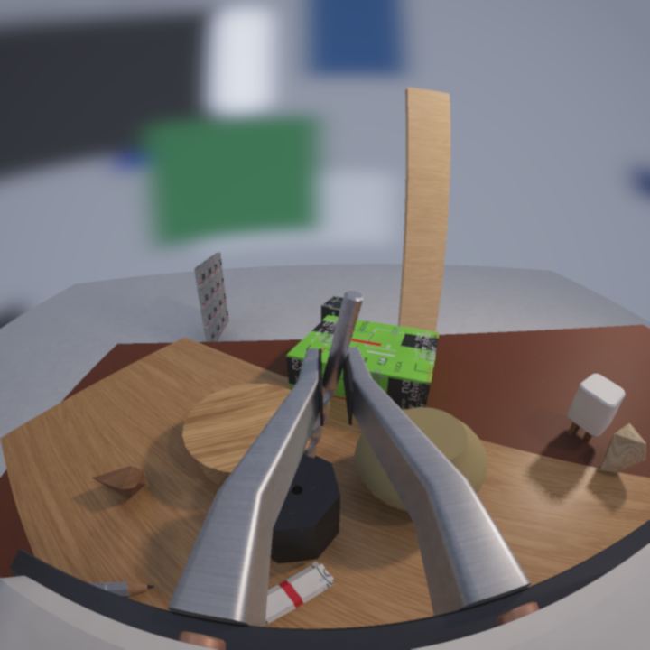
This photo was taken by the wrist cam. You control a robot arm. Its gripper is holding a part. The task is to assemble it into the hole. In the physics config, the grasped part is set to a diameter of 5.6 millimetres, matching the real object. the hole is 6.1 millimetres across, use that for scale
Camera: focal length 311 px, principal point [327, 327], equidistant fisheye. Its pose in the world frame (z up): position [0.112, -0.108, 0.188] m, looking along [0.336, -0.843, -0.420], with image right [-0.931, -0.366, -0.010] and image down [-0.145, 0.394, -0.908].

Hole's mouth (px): [296, 489]
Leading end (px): [309, 454]
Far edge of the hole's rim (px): [296, 485]
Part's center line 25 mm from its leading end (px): [319, 418]
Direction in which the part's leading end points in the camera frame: [-0.20, 0.82, 0.53]
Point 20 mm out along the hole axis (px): [293, 466]
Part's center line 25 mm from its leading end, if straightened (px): [306, 410]
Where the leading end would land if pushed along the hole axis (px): [313, 502]
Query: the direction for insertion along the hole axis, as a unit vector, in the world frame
[0.00, 0.00, -1.00]
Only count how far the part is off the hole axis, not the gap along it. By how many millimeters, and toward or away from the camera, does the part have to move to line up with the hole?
10 mm away from the camera.
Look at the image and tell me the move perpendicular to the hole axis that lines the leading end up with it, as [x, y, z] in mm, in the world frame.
[11.6, -4.8, 0.0]
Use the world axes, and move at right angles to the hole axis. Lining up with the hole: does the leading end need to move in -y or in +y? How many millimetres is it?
-y, 5 mm
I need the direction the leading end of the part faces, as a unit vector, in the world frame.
[0.24, -0.05, -0.97]
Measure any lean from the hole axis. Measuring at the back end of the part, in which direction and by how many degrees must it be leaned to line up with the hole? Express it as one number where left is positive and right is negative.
+11°
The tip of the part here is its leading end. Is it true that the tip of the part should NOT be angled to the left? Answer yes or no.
yes
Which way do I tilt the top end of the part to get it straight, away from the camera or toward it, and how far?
Away from the camera, 10 degrees
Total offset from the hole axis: 13 mm
